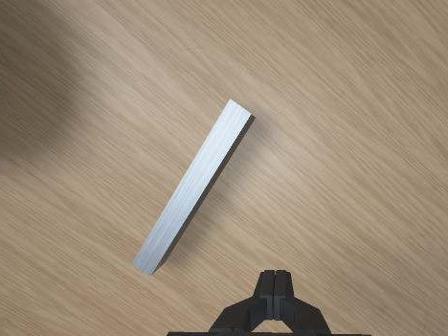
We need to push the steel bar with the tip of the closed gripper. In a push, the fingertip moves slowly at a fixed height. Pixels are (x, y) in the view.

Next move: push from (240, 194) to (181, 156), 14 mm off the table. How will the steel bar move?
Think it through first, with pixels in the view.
In the view, it goes mostly left.
The center of mass is at (193, 191).
The push's line passes above the center of mass.
Pushing left, above the center of mass, turns it counterclockwise.
Answer: It slides, and turns counterclockwise by about 30° (seen from above).
